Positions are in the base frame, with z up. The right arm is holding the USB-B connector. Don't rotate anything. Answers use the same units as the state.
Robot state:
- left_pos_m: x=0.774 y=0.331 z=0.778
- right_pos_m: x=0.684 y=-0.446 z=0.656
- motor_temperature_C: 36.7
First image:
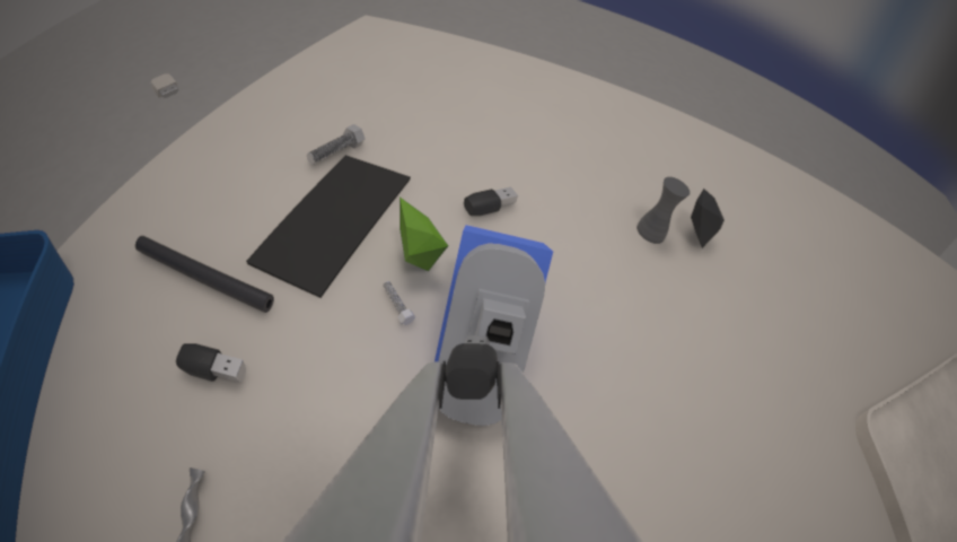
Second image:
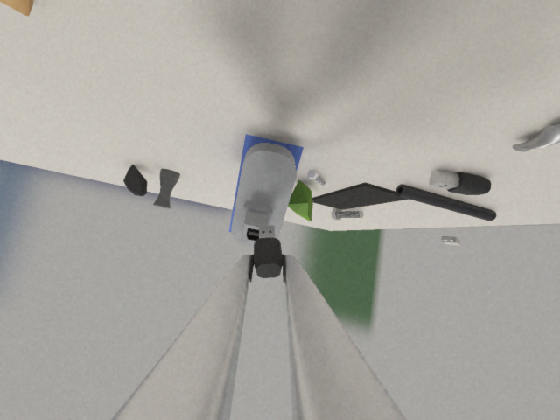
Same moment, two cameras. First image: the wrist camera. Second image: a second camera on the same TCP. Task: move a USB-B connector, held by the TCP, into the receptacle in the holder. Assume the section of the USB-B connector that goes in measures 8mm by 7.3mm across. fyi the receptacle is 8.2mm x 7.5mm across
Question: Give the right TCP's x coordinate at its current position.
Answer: 0.684 m
